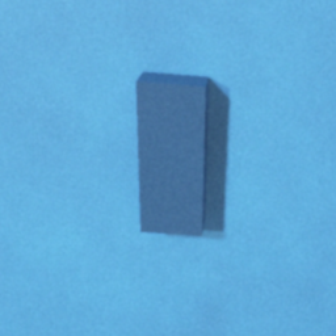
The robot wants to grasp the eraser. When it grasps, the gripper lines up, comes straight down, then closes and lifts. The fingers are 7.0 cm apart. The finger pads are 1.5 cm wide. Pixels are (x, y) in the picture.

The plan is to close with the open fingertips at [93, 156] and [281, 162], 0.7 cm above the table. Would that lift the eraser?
Yes
